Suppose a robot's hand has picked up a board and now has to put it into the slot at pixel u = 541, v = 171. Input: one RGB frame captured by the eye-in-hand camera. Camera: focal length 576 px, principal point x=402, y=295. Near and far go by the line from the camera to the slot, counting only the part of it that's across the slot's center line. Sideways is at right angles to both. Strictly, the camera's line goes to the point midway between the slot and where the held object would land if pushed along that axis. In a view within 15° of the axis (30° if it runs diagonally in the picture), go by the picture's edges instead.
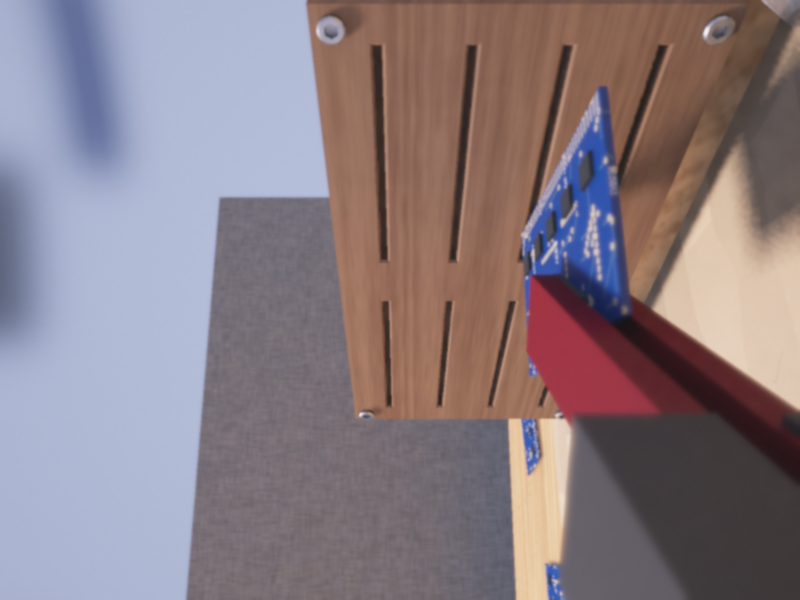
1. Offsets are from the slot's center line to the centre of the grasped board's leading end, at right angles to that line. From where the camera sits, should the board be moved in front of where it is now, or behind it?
behind

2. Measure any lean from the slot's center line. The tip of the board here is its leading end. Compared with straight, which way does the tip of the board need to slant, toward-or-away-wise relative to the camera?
Away from the camera

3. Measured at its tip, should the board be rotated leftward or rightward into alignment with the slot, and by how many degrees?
Leftward, 10°

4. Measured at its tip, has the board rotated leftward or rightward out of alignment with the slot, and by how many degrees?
Rightward, 10°
